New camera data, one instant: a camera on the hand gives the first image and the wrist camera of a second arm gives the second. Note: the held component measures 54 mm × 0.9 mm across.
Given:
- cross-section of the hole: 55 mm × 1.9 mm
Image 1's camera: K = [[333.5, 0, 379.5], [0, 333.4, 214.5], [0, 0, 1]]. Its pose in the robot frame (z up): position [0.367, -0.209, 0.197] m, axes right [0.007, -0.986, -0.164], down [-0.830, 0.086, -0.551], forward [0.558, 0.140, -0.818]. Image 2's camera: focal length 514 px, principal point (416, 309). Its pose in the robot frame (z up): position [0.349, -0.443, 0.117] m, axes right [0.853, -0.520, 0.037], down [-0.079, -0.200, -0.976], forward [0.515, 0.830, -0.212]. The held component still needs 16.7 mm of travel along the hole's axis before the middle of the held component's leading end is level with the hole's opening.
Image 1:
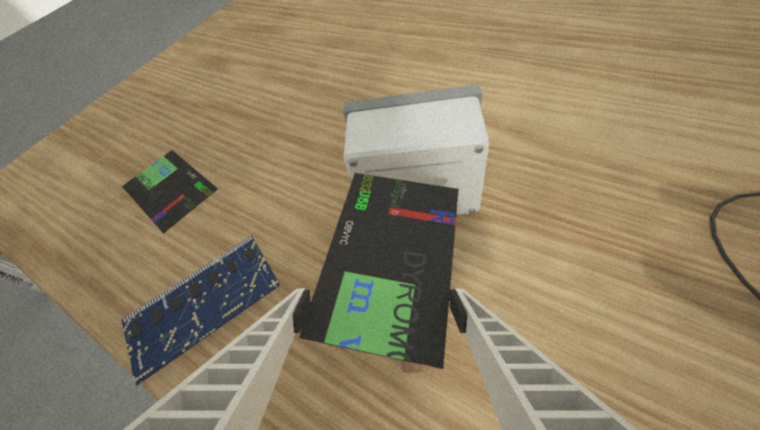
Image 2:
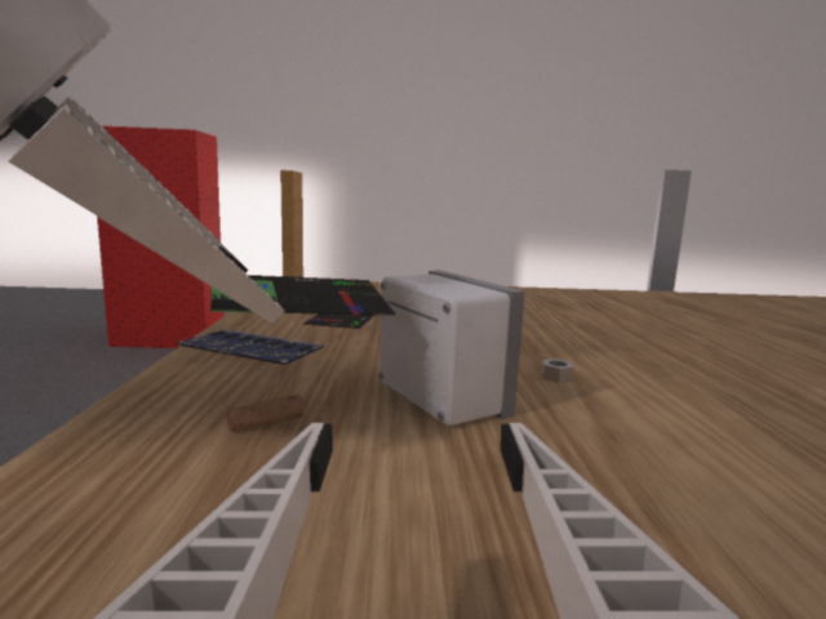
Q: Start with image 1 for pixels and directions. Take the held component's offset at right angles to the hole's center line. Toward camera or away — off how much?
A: 8.4 mm toward the camera.
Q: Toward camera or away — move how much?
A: 8.4 mm away from the camera.
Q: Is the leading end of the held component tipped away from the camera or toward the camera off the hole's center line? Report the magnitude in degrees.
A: Away, 3 deg
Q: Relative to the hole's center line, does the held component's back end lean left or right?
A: Left
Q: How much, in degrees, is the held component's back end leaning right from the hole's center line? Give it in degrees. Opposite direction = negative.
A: -11
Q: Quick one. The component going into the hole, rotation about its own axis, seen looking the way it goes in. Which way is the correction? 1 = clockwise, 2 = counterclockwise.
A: 2
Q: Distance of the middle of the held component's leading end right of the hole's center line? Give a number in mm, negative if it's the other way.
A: -4.0
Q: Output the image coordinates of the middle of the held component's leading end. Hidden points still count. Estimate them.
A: (405, 180)
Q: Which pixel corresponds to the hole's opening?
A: (412, 167)
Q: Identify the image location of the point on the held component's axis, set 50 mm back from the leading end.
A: (387, 266)
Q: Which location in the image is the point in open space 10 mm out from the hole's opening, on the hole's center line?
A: (413, 180)
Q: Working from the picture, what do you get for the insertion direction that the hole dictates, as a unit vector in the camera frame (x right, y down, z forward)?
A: [0.01, -0.83, 0.56]
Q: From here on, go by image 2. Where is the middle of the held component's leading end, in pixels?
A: (381, 296)
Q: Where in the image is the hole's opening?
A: (410, 310)
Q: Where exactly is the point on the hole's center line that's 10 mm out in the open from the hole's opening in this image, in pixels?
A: (394, 312)
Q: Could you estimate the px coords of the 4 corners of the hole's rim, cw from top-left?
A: (387, 300), (437, 319), (437, 323), (387, 303)
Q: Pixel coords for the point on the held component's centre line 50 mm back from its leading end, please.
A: (287, 293)
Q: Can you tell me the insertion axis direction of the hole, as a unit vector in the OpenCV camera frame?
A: [0.85, -0.08, 0.52]
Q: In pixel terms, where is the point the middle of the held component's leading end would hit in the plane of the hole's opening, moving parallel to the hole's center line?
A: (407, 294)
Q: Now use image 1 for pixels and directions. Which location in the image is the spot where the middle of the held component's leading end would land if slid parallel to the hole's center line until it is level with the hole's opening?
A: (404, 157)
